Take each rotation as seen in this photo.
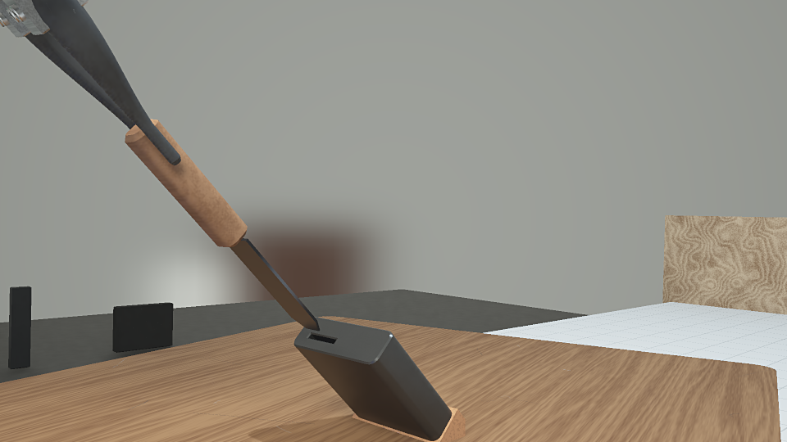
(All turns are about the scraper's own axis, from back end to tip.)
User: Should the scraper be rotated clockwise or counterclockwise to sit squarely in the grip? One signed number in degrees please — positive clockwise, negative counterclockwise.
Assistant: 14
